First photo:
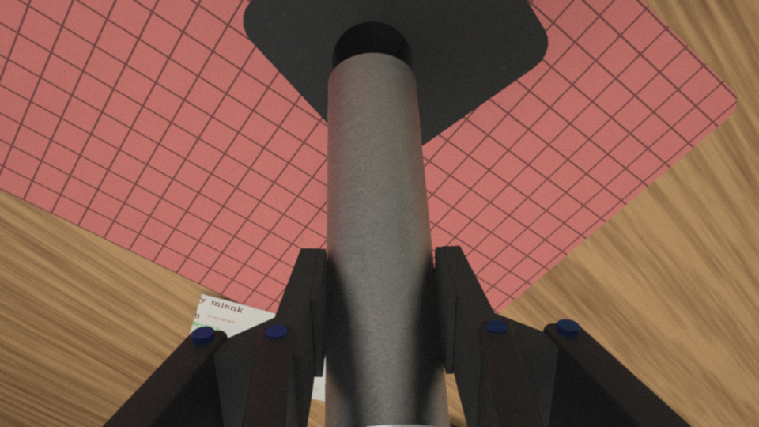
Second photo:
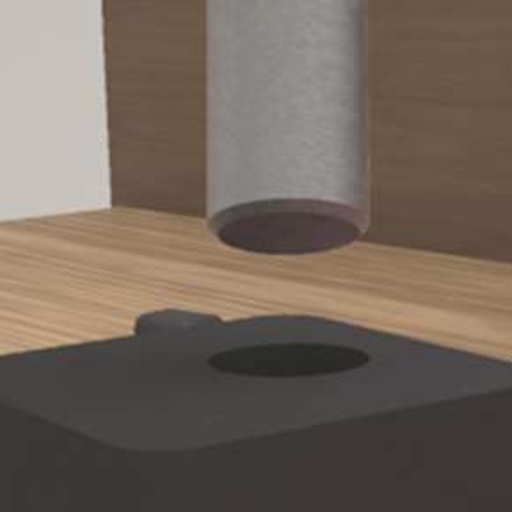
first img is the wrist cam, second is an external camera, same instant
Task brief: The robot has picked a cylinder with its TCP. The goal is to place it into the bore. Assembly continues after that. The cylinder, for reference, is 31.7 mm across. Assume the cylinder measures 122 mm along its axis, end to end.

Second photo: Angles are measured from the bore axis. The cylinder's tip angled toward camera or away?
toward

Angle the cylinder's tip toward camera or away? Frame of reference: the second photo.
away

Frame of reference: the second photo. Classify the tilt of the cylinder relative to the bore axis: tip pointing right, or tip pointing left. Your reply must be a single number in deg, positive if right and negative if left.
-1

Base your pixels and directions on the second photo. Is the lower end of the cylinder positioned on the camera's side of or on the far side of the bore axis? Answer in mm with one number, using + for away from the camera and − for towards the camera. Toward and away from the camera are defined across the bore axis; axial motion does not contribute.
-1.3

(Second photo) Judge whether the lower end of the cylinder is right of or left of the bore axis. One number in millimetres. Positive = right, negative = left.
0.5

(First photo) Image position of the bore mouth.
(372, 62)

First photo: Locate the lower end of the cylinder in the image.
(371, 82)

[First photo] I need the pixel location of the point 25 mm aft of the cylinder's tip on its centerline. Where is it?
(374, 136)

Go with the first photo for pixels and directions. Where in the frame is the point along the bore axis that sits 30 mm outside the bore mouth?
(373, 90)

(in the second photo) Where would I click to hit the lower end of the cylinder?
(288, 234)

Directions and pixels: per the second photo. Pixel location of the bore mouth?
(288, 359)

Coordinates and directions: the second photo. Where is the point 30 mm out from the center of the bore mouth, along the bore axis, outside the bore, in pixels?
(285, 208)

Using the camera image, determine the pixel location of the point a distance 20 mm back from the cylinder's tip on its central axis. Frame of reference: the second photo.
(287, 136)

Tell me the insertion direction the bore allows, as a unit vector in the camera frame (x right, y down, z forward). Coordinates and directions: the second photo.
[0.03, 0.96, 0.29]

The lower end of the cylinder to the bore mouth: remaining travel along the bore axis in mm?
25.1 mm

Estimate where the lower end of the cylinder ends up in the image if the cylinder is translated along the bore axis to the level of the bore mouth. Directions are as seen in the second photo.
(290, 360)

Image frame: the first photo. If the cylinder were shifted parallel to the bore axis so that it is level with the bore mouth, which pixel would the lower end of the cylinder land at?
(370, 59)
